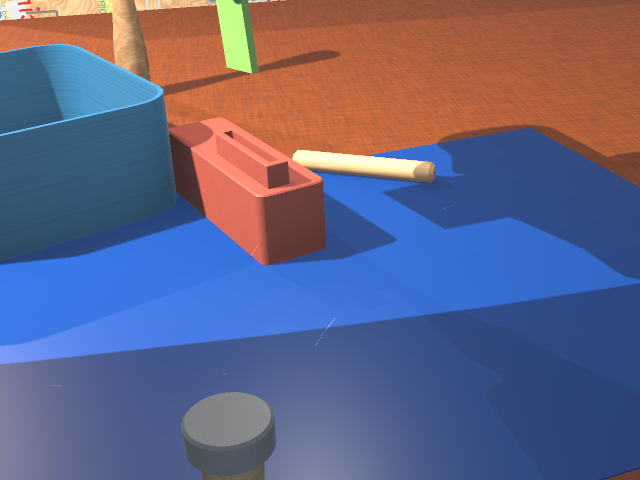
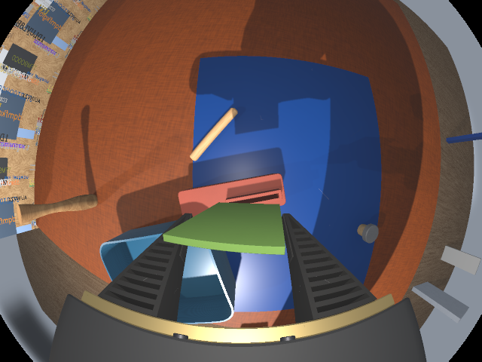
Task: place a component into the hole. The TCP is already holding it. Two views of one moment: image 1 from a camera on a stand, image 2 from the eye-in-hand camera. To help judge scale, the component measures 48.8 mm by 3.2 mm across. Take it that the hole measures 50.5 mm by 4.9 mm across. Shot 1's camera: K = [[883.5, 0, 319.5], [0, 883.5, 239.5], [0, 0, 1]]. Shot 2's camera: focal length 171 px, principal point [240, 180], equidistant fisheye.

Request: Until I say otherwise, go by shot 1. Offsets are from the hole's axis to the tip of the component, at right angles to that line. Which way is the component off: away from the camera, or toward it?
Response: away
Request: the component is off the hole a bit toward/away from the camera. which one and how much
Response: away, 7.0 mm
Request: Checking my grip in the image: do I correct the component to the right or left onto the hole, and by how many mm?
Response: Right, 0.7 mm
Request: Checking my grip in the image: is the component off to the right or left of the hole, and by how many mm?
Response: Left, 0.7 mm
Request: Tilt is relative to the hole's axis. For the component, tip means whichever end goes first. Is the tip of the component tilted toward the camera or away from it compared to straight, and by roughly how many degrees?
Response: Toward the camera, 10°
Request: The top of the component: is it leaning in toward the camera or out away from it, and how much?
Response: Out away from the camera, 10 degrees
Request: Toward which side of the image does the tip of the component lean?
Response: Right
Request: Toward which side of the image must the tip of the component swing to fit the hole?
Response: Left
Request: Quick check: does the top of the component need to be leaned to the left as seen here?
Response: No.
